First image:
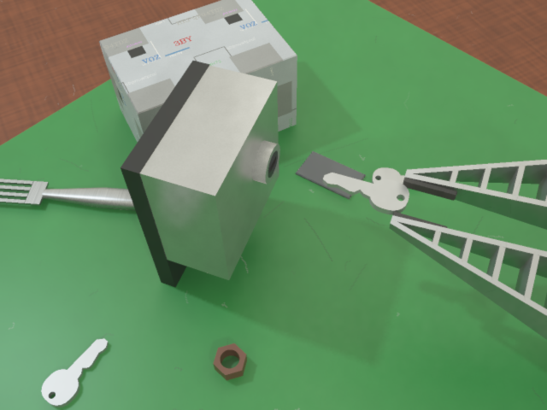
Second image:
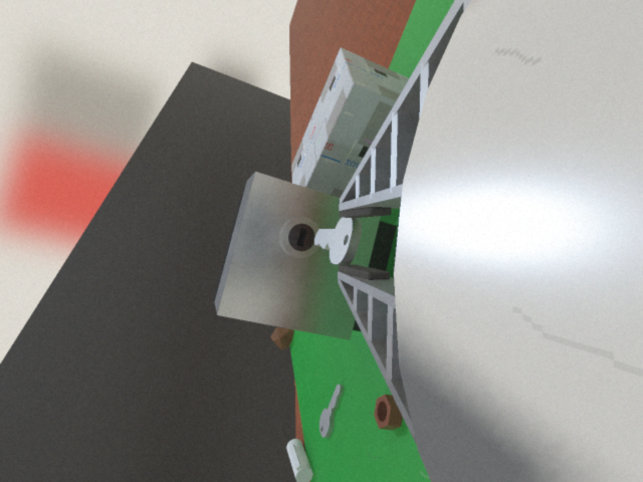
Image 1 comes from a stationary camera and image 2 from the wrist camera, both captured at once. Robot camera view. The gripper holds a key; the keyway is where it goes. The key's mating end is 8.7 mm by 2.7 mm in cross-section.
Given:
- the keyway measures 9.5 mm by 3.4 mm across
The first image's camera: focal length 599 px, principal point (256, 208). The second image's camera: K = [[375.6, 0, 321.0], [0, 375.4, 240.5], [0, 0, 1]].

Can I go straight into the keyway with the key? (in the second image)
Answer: Yes. It's lined up and straight, so push it straight in.
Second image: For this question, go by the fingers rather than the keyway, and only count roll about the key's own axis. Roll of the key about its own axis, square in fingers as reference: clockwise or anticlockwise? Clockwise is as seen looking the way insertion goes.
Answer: clockwise
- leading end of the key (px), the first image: (323, 178)
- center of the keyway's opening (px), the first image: (272, 164)
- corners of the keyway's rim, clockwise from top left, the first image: (276, 155), (276, 159), (269, 173), (269, 168)
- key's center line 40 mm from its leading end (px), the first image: (401, 200)
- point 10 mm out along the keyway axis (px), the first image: (291, 169)
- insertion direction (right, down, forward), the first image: [-0.93, -0.28, 0.25]
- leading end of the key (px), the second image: (317, 238)
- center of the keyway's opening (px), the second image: (301, 237)
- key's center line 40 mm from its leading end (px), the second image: (351, 241)
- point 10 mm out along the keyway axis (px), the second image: (307, 237)
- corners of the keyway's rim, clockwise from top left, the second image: (301, 227), (307, 229), (302, 247), (296, 245)
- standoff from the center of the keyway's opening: 28 mm
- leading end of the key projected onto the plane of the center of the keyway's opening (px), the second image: (301, 237)
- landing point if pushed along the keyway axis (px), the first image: (272, 164)
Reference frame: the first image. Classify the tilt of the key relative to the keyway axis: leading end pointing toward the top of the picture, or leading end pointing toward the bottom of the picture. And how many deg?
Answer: 0.0°
